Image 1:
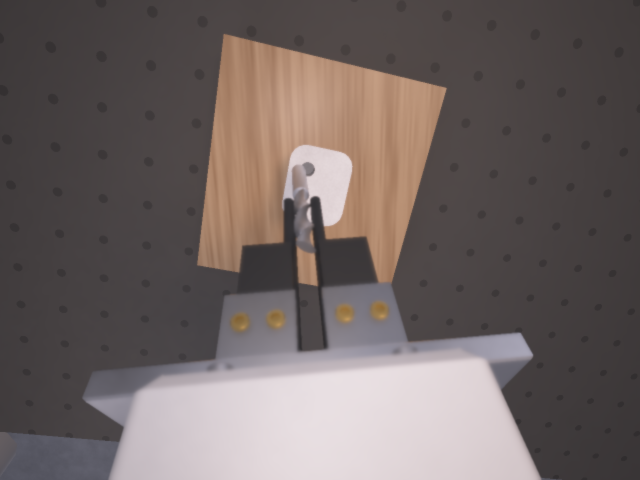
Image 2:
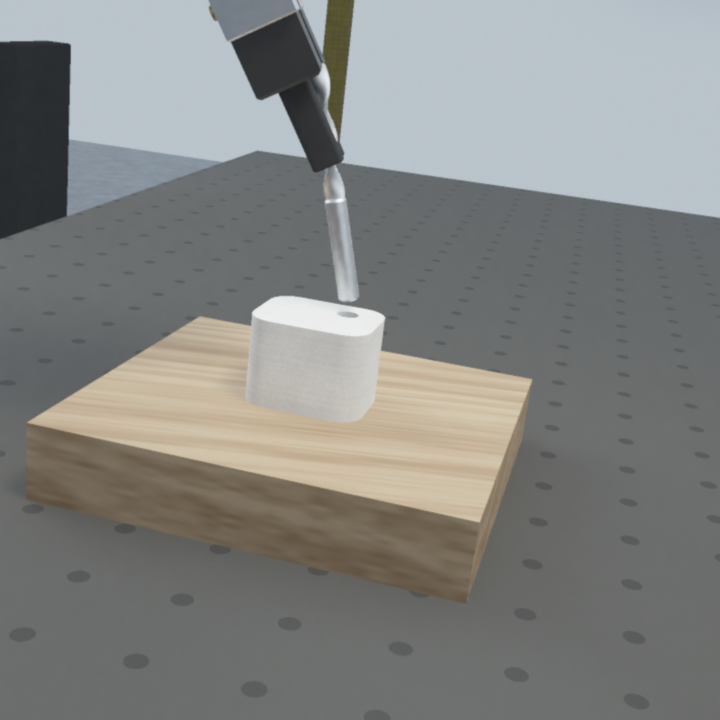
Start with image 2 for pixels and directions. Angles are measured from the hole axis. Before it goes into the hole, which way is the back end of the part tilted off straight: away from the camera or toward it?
The back end is tilted 2° toward the camera.
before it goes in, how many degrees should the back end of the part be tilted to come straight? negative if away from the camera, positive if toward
-2°
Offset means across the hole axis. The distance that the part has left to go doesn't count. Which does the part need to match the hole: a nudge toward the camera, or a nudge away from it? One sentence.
It needs a nudge toward the camera.
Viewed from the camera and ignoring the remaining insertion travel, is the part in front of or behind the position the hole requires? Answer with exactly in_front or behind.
behind
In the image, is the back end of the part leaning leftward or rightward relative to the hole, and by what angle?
Leftward, 14°
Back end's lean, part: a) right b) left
b
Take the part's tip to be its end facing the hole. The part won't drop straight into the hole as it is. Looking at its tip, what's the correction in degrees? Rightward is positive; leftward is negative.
-14°
